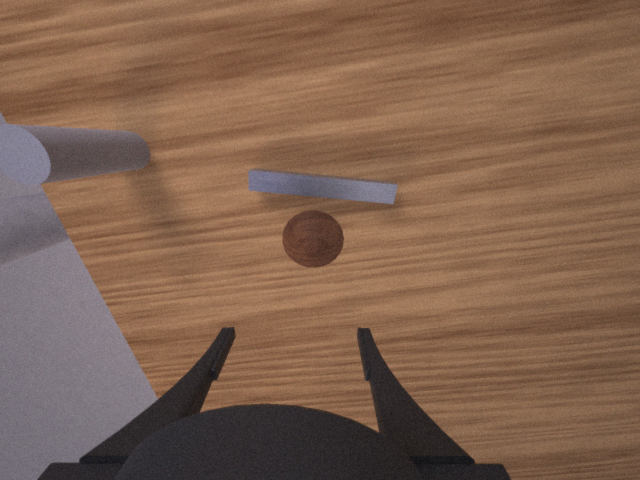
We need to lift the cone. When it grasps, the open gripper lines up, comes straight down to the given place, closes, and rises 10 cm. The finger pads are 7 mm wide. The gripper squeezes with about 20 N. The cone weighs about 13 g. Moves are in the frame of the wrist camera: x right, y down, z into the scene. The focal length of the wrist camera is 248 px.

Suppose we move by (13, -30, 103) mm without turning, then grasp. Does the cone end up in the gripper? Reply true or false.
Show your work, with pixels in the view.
Open fingertips: (285, 260) and (354, 260)
Their height above the table: 12 mm
Way in: clear.
The fingers overlap it by 2 mm from their tips.
They meet a corner or a slope.
That's too steep for friction to hold.
Answer: false

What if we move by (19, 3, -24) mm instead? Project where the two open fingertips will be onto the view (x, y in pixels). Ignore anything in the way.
(260, 358) and (408, 358)

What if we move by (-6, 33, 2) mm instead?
(225, 390) and (346, 390)
